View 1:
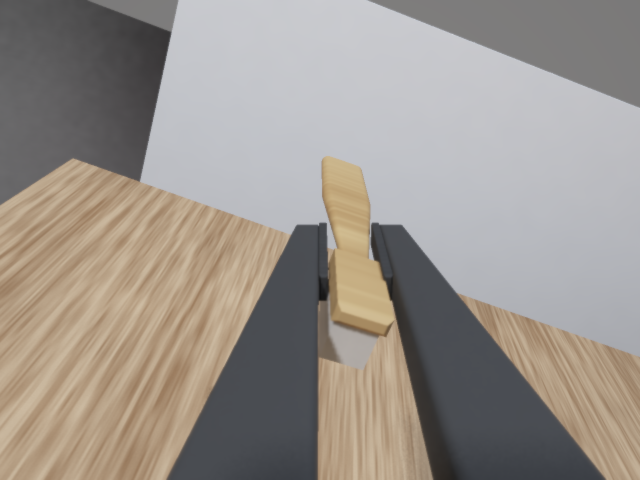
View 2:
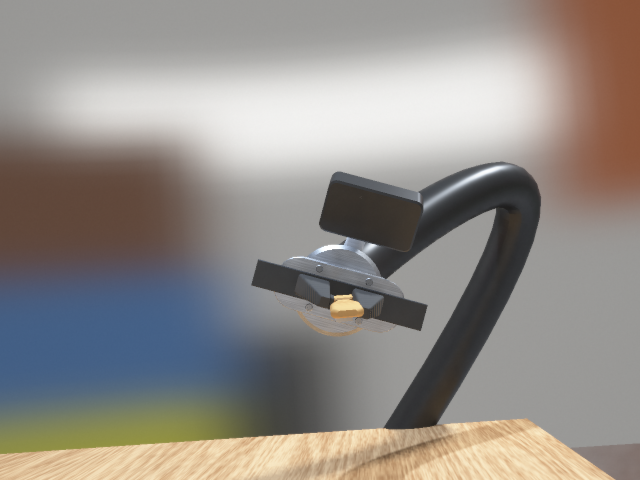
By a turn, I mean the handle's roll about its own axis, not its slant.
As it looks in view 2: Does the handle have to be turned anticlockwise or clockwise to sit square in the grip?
Clockwise

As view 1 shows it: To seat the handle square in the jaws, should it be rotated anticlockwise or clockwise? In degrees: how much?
20° anticlockwise
